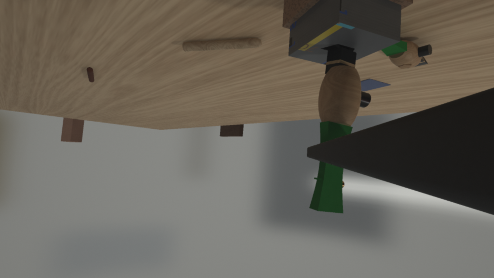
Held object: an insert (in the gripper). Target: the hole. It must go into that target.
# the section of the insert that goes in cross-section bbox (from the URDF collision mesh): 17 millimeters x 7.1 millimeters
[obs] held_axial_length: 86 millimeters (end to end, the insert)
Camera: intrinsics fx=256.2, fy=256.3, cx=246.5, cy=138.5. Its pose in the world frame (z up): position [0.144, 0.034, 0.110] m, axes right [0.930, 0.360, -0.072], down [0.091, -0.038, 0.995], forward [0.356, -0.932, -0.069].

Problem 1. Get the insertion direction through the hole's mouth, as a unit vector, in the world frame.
[0.00, 0.00, -1.00]

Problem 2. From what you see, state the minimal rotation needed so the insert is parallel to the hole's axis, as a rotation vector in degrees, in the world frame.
[0, 5, 0]

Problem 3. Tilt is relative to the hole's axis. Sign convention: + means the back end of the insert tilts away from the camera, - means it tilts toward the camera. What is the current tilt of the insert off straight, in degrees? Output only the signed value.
-3

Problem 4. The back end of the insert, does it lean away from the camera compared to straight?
No

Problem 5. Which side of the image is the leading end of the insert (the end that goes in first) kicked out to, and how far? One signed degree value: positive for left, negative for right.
-4°

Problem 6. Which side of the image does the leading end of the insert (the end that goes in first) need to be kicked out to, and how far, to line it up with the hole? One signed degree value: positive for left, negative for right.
4°

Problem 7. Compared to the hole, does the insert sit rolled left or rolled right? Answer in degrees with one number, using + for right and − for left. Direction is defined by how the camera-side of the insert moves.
0

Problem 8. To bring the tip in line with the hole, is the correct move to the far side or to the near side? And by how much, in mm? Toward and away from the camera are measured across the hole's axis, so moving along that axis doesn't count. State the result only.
0.6 mm to the far side

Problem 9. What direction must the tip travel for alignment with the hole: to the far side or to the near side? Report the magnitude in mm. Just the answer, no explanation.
0.6 mm to the far side

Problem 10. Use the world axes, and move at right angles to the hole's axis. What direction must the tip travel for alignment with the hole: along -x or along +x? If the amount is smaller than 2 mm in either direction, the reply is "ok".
ok
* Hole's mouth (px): (340, 49)
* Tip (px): (344, 52)
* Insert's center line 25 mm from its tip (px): (339, 95)
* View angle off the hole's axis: 67 degrees
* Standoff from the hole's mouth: 1.8 mm
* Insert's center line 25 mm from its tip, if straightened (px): (342, 96)
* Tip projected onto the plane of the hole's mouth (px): (344, 48)
